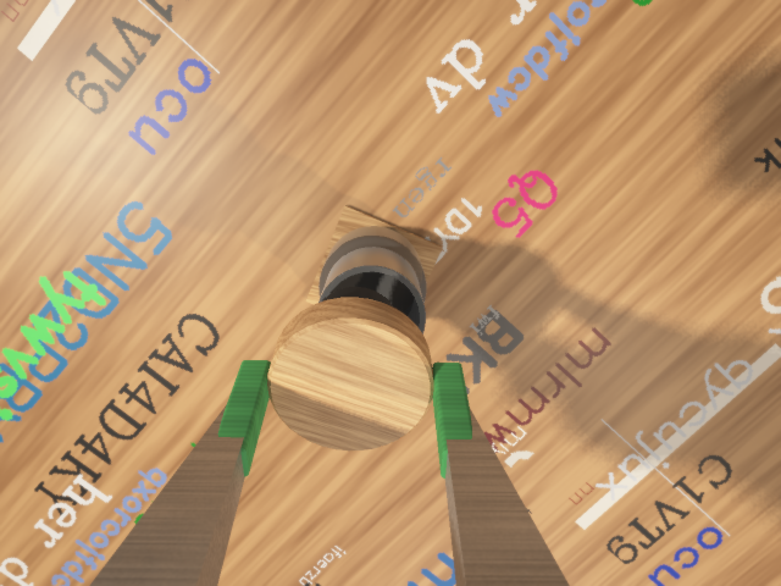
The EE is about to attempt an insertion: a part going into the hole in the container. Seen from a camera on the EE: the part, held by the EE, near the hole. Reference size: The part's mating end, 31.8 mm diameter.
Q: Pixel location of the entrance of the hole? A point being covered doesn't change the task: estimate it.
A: (371, 319)
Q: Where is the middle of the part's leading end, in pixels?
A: (356, 323)
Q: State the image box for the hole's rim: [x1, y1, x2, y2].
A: [322, 271, 419, 364]
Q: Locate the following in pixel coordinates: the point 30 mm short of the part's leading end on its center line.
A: (351, 381)
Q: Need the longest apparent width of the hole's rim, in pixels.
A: 97 px
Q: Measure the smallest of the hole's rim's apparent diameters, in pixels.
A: 92 px
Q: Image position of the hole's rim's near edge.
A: (375, 272)
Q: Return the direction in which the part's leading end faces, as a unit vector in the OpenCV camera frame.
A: [-0.01, -0.49, 0.87]
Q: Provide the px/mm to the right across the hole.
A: 3.0
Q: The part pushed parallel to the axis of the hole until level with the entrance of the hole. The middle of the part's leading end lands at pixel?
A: (357, 312)
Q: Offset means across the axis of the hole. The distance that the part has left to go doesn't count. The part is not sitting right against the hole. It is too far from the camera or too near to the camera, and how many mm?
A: Too near to the camera, by 1.8 mm.
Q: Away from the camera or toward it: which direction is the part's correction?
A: Away from the camera.
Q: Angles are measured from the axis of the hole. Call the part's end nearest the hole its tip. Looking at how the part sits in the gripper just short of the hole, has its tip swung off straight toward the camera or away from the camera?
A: Its tip has swung 14° toward the camera.
